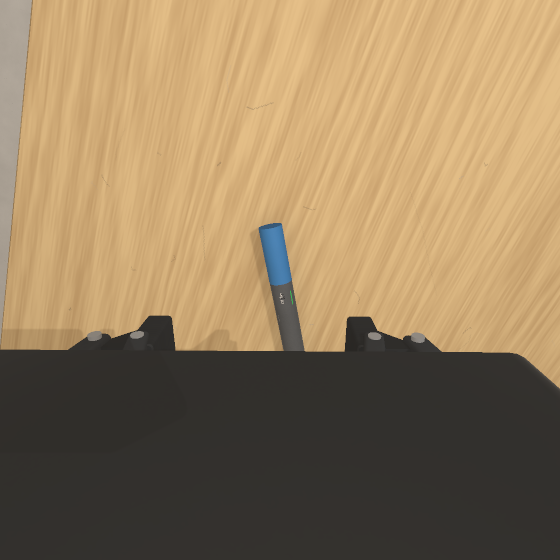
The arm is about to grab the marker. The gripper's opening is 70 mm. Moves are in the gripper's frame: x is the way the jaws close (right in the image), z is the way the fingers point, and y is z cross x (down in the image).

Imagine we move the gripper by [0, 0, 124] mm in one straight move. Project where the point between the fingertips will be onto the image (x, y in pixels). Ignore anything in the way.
[270, 256]

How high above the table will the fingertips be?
-5 mm

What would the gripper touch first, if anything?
The table
